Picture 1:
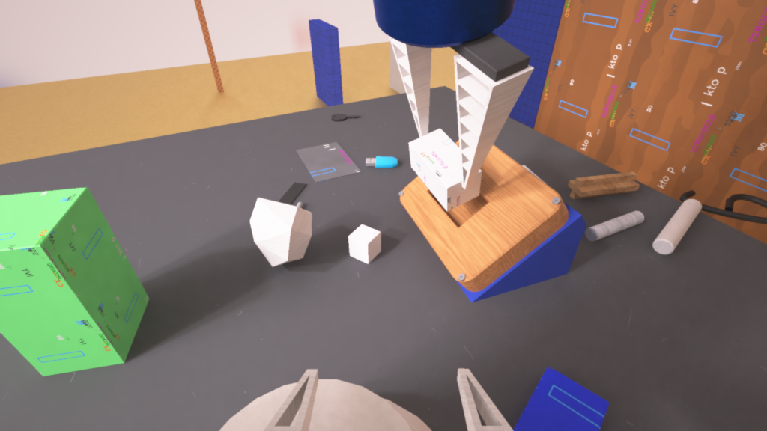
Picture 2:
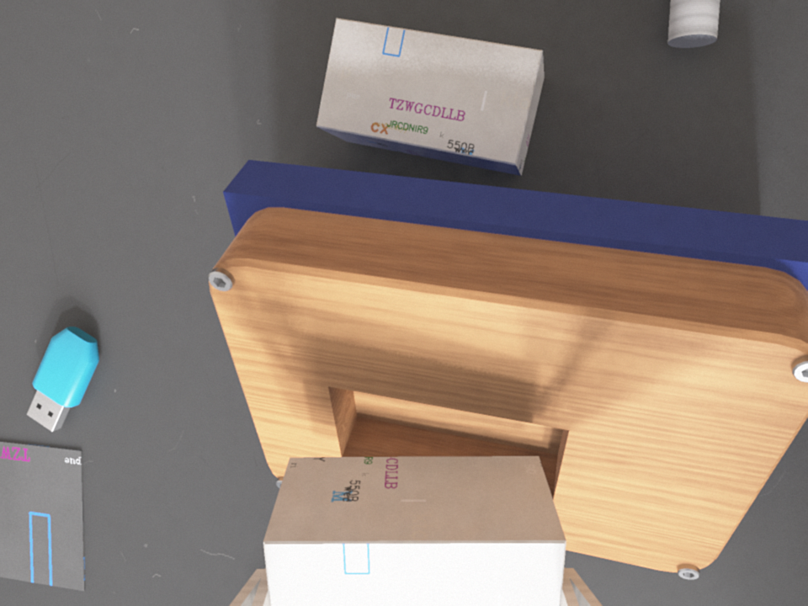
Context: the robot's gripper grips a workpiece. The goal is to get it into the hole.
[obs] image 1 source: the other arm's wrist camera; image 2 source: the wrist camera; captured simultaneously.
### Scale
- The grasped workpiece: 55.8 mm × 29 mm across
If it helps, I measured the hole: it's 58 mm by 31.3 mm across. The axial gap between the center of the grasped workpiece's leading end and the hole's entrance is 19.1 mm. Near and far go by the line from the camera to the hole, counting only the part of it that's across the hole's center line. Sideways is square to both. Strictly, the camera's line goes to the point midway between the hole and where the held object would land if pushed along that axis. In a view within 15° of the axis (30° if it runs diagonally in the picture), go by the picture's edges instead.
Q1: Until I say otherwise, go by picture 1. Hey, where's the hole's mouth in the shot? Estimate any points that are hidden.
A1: (455, 196)
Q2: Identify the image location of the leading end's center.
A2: (443, 180)
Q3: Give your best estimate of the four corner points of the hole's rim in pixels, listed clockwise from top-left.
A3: (426, 190), (453, 167), (489, 202), (458, 228)
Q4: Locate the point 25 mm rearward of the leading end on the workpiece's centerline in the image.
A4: (443, 159)
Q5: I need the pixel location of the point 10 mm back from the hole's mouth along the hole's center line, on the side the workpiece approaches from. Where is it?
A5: (450, 189)
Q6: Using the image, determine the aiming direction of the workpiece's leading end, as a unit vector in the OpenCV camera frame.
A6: [0.13, 0.58, 0.80]
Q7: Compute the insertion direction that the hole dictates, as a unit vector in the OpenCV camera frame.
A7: [0.58, 0.51, 0.63]
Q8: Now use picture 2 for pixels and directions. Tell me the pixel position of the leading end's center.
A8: (414, 509)
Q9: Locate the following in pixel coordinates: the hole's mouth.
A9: (443, 445)
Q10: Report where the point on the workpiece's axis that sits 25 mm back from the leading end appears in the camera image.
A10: (414, 590)
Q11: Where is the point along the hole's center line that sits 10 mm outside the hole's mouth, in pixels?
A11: (435, 479)
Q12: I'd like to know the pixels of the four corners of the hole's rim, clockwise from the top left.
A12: (328, 386), (569, 430), (553, 501), (341, 457)
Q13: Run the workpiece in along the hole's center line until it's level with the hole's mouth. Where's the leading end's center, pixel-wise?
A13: (432, 441)
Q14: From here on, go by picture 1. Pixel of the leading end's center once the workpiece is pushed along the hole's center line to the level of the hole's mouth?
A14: (454, 193)
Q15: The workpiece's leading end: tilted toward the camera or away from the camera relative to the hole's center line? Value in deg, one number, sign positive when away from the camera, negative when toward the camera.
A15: +14
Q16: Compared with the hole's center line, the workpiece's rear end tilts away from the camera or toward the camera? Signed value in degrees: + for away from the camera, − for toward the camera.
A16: -14
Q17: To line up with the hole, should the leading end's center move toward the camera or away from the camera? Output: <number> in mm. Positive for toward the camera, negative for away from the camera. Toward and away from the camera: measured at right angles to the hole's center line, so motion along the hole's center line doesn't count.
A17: +2.9
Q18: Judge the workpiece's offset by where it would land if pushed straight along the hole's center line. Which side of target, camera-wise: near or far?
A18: Far.
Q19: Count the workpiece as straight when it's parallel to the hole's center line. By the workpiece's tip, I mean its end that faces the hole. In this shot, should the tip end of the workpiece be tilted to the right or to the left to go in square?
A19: It should be tilted to the right.
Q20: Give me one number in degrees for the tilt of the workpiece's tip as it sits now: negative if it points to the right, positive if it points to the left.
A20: +24°
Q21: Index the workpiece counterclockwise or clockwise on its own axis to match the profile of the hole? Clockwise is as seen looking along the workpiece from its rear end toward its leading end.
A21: clockwise
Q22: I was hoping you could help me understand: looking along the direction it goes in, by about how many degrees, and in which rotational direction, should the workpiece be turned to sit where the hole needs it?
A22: 2° clockwise
